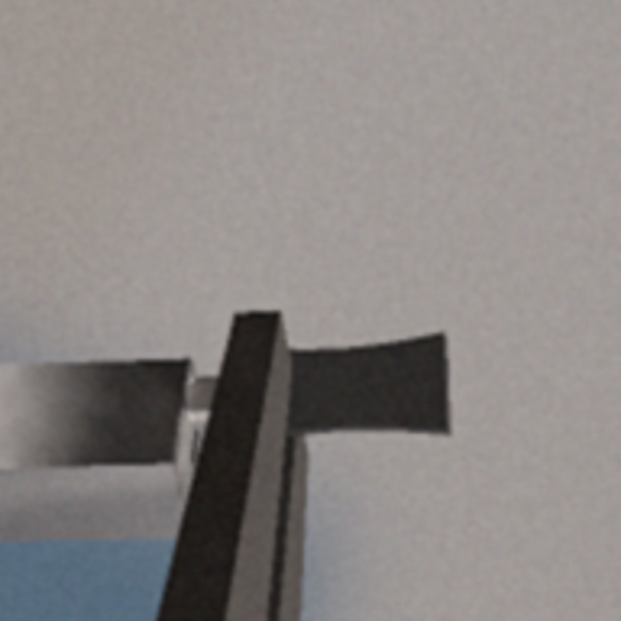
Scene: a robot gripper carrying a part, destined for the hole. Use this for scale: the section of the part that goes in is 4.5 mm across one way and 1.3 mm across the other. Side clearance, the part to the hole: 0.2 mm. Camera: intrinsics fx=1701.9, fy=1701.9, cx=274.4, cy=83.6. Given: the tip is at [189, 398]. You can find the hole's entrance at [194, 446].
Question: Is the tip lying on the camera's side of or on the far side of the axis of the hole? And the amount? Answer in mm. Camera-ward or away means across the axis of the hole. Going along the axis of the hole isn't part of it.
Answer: 3.1 mm to the camera's side
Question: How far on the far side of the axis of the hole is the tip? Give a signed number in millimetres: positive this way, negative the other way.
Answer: -3.1
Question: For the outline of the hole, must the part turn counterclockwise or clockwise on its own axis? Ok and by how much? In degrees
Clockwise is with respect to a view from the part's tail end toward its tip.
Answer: Can't tell exactly from this view: probably between 54° clockwise and 22° clockwise. A closer look or another angle would help.
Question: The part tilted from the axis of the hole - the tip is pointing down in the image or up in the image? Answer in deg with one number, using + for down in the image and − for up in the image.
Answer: +1
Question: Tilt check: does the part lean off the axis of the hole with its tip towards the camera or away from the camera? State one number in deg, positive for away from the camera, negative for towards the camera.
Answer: +4
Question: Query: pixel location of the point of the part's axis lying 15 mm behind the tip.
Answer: [342, 389]
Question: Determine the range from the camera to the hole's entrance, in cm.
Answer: 17.0 cm
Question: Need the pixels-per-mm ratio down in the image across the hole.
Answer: 10.5
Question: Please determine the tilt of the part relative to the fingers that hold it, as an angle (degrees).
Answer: 88
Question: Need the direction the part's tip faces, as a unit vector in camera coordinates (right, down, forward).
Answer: [-0.97, 0.09, 0.21]
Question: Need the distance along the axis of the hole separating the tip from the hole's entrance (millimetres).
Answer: 0.2
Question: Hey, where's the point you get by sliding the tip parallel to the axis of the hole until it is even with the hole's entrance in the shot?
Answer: [187, 398]
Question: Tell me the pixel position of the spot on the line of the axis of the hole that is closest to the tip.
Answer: [196, 446]
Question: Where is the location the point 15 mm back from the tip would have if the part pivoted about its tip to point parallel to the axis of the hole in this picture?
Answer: [344, 393]
